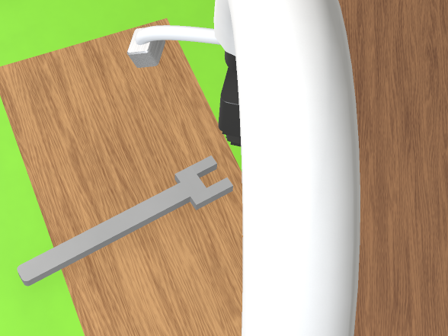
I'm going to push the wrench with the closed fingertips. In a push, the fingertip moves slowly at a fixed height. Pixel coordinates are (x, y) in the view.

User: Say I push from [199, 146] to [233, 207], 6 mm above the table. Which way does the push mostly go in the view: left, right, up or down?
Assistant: down

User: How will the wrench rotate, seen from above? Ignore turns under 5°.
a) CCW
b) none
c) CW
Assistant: c
